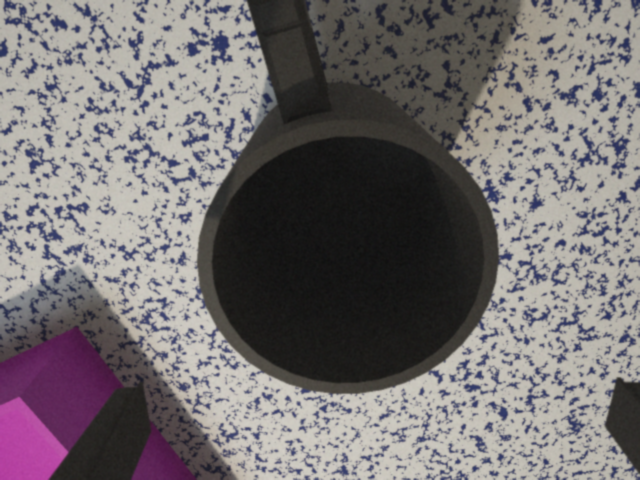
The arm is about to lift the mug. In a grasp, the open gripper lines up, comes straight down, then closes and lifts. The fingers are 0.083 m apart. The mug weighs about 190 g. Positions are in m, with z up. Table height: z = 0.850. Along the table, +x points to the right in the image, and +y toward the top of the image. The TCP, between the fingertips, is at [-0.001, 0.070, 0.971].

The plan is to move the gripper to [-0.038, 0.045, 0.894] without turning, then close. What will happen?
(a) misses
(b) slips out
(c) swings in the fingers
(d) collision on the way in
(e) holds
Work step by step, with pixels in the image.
Open fingertips: [118, 313] and [365, 310]
Their height above the table: 0.044 m
Way in: a finger hits the mug at [381, 388].
Answer: d
